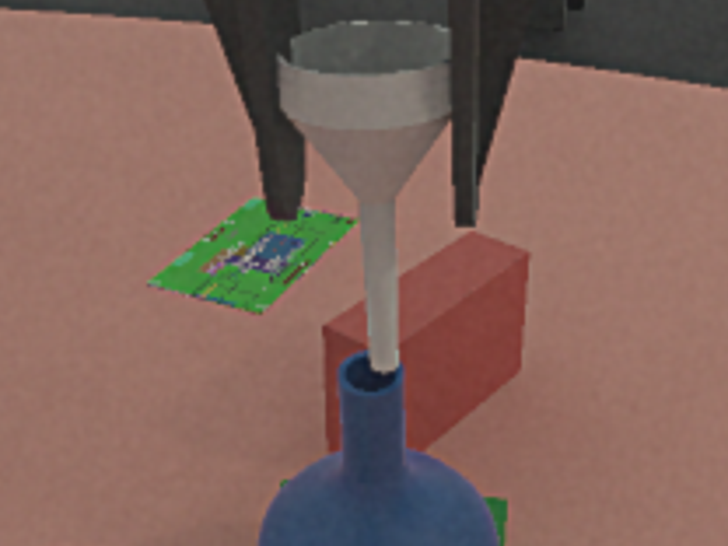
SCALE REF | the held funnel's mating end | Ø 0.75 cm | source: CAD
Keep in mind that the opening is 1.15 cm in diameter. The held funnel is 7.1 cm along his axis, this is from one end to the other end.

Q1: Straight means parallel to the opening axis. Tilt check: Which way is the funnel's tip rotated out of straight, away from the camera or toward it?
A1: The tip is rotated 11° toward the camera.
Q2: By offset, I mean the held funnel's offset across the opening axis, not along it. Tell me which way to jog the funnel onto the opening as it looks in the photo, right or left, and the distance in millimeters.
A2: Left, 3.0 millimeters
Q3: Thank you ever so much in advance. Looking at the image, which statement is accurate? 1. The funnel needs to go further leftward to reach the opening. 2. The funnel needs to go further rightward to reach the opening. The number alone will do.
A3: 1
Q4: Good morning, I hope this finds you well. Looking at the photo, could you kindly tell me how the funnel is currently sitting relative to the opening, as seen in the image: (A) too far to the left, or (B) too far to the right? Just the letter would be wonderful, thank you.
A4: B
